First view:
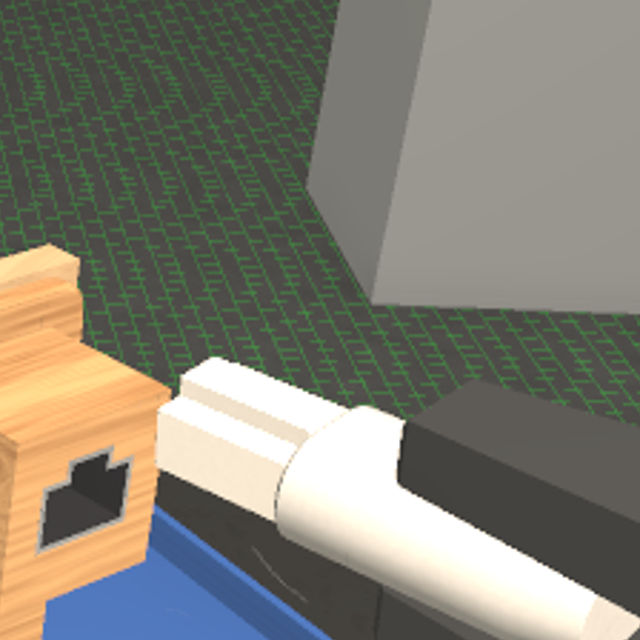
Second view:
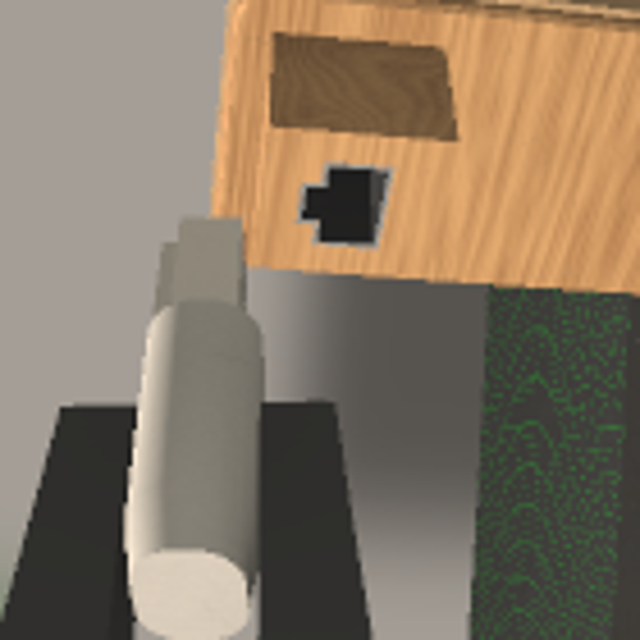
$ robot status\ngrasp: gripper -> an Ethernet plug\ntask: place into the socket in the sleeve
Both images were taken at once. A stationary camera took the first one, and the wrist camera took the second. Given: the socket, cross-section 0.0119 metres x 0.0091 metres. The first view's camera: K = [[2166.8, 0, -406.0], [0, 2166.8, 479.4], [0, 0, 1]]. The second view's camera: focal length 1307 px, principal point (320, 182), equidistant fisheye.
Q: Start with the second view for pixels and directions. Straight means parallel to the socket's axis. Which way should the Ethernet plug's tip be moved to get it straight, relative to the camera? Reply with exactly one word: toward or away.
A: toward

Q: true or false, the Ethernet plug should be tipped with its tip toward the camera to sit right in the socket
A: true

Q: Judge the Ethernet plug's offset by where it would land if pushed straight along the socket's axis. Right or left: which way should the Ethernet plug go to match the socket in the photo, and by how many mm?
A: Right, 15.3 mm

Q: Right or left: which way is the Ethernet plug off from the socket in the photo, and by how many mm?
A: Left, 15.3 mm

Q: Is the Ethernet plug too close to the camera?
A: Yes.

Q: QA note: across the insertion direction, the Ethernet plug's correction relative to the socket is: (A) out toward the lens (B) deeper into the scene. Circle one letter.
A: B

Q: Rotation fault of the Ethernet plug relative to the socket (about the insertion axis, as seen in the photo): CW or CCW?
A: CCW

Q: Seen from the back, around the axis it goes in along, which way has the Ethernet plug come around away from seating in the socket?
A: Counterclockwise
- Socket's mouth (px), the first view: (84, 504)
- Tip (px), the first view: (192, 413)
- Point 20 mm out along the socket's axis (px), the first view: (229, 590)
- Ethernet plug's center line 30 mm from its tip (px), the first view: (466, 533)
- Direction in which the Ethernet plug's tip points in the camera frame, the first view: [-0.63, -0.38, 0.68]
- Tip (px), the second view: (214, 257)
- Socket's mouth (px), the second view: (352, 206)
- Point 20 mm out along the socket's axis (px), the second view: (357, 335)
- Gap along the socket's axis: 0.0111 m
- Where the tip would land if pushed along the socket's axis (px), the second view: (219, 188)
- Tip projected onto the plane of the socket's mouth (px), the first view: (110, 370)

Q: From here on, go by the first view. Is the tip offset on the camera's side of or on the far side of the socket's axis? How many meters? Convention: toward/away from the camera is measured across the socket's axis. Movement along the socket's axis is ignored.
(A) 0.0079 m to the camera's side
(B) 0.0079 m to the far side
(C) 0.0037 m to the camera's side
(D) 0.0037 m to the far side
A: A

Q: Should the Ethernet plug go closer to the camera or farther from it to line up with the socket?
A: Farther
